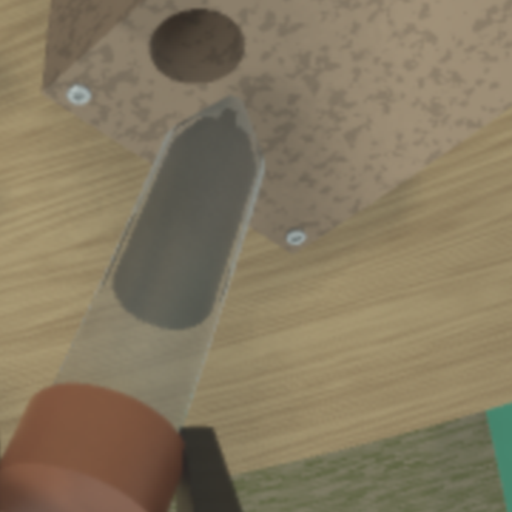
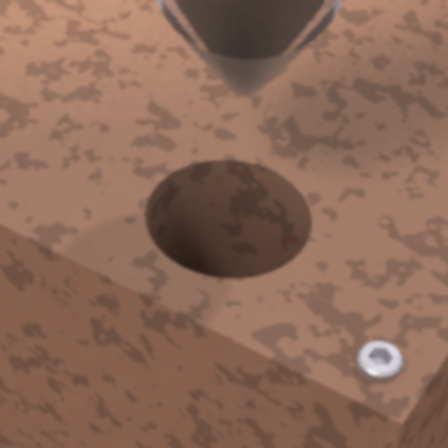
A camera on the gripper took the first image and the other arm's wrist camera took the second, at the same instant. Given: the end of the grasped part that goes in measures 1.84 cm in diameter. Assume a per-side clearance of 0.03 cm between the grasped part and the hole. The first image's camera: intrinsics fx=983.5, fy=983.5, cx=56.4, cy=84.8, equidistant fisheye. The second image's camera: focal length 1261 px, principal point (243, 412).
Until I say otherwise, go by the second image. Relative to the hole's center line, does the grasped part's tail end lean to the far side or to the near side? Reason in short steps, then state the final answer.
If it were straight, the grasped part would be seen about 52° from end-on
It's seen about 34° from end-on
Its tail end leans 52 - 34 = 18° to the near side, so its tip points to the far side
Answer: Near side
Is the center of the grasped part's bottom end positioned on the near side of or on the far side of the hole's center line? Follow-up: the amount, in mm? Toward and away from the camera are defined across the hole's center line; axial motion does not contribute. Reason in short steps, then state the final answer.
The second image: tip at (244, 77), hole at (228, 216)
The first image: tip at (232, 105), hole at (197, 47)
Let g be the gap along the axis, d the offset away from the second image's camera, and s the offset to the right in the second image
s ≈ 0.5 mm
In the second image it looks 14.9 mm out along the axis: 0.71 g + 0.7 d = 14.9
In the first image it looks 5.6 mm across the axis (right is positive): 0.94 d - 0.35 s = 5.6
Solving: g = 14.9 mm, d = 6.1 mm
Answer: 6.1 mm to the far side
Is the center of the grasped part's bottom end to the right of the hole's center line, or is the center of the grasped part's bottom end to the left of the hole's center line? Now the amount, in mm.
0.5 mm right
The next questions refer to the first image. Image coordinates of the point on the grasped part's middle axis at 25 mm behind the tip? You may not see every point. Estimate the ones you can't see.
(201, 190)
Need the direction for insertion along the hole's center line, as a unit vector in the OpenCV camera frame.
[0.05, -0.65, 0.75]
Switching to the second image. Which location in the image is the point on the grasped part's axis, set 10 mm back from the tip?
(247, 19)
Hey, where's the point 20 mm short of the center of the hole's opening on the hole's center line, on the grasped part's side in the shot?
(239, 74)
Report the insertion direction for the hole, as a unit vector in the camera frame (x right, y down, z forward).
[-0.07, 0.60, 0.80]
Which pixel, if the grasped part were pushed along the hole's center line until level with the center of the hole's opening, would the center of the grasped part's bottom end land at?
(236, 179)
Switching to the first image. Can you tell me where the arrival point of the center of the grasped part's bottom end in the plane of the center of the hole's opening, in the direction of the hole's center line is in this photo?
(226, 55)
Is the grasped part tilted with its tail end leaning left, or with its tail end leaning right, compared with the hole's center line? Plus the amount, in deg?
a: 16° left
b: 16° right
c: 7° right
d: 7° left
a
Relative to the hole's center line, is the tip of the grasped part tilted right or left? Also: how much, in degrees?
16° right
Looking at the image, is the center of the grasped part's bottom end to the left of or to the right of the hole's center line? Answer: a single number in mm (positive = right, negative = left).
5.6
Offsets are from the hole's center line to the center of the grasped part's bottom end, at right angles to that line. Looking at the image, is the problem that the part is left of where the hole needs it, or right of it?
It's right of it.
